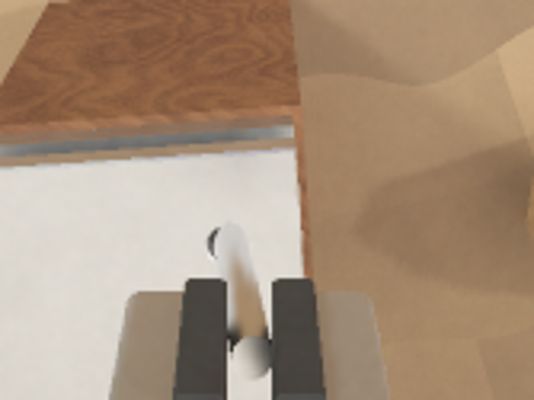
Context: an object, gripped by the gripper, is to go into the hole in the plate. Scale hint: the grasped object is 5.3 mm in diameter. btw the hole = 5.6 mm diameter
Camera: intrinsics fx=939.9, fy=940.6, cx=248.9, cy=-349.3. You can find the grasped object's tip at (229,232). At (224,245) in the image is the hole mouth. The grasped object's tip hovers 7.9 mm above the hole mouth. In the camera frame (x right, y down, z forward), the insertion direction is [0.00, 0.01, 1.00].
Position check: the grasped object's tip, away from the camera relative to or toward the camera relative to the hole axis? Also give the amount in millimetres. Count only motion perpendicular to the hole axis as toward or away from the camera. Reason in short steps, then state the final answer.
Leading end at (229,232), hole at (224,245)
Gap along the axis ≈ 7.9 mm
Pushed straight in, it lands at (230,201)
Its miss has a component of 43.8 px toward the camera
Scale that way ≈ 6.29 px/mm
Offset = 43.8 / 6.29 = 7.0 mm
Answer: 7.0 mm toward
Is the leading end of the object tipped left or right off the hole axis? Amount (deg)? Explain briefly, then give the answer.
Leading end at (229,232)
20 mm back along its center line: (245,317)
If it were straight, that would be at (225,325)
The difference has a component of 18.8 px right
At about 7.67 px/mm, that's 18.8 / 7.67 = 2.5 mm
Its tail end leans asin(2.5 / 20) = 7° that way, so its leading end points left
Answer: 7° left
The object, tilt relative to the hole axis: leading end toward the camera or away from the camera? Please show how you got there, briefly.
Leading end at (229,232)
20 mm back along its center line: (245,317)
If it were straight, that would be at (225,325)
The difference has a component of 8.0 px toward the camera
At about 7.72 px/mm, that's 8.0 / 7.72 = 1.0 mm
Its tail end leans asin(1.0 / 20) = 3° that way, so its leading end points away from the camera
Answer: away
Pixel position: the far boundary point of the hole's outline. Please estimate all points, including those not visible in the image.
(224,263)
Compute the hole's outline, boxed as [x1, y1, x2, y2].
[207, 228, 242, 263]
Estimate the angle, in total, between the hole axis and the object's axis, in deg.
8
